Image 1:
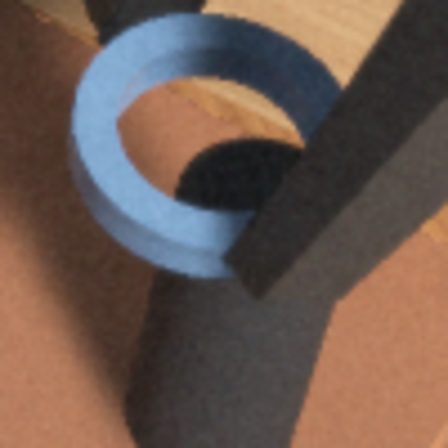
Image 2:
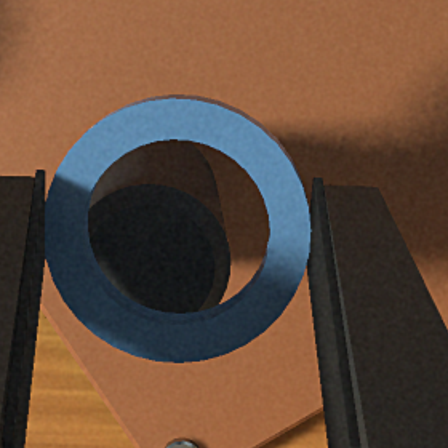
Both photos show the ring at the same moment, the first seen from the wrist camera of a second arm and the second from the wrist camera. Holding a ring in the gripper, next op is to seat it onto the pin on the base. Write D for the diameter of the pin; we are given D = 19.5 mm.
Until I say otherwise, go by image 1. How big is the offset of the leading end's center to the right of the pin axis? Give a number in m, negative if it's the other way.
-0.0071
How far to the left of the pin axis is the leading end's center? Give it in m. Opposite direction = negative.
+0.0071
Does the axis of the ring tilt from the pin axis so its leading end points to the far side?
Yes
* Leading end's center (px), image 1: (209, 158)
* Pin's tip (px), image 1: (270, 195)
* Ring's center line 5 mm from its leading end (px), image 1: (216, 130)
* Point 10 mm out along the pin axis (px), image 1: (288, 133)
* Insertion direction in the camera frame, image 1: [-0.12, 0.74, 0.67]
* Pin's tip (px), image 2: (148, 268)
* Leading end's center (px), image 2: (178, 224)
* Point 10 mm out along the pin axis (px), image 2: (148, 292)
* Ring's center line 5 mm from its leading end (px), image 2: (175, 232)
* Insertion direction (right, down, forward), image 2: [0.01, -0.28, 0.96]
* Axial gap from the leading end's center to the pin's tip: 0.0047 m
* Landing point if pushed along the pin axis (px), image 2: (177, 215)
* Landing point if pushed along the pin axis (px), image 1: (201, 187)
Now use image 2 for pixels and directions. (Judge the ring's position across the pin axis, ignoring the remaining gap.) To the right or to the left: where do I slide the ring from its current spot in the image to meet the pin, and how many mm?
To the left, 3.3 mm
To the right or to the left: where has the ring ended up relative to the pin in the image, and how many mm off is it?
To the right, 3.3 mm
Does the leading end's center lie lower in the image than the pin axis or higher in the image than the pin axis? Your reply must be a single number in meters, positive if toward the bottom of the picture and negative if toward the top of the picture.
-0.0065
